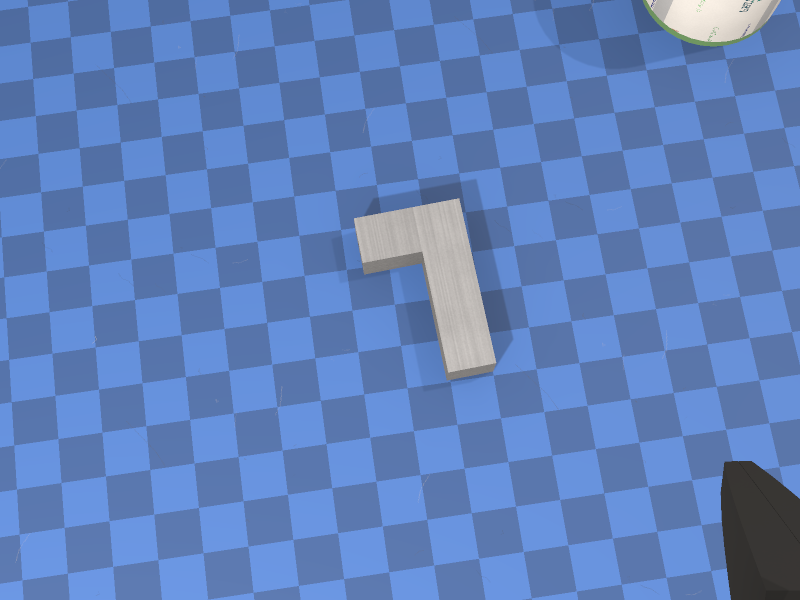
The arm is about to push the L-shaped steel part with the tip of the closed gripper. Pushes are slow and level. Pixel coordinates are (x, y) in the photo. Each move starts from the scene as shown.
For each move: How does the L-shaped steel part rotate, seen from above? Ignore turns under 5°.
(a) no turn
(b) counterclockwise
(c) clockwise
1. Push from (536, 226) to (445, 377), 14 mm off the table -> c
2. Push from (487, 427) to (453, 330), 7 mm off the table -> a
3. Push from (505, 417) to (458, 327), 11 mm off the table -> a
